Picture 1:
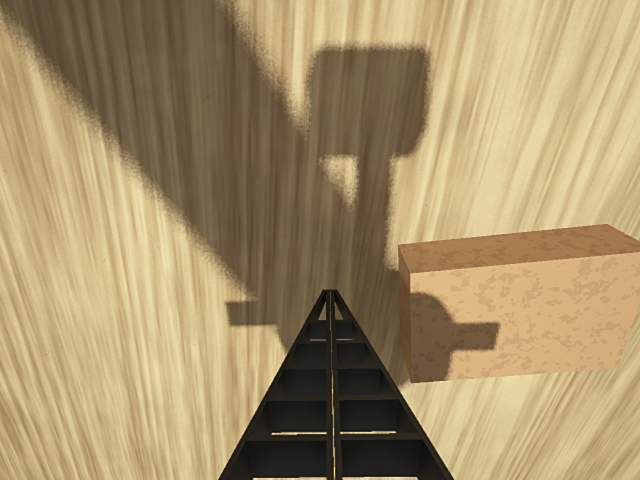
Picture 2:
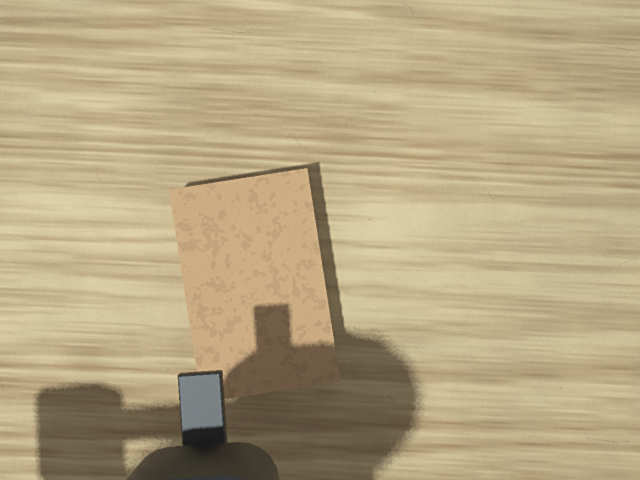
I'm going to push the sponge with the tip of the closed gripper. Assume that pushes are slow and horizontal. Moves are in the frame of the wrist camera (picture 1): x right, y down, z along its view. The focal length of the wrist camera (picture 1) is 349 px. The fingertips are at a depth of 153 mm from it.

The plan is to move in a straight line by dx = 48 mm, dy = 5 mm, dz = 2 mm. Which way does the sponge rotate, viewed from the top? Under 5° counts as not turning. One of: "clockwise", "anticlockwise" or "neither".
neither

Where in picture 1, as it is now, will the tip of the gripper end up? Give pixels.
(438, 304)

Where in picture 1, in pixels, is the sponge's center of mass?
(506, 305)
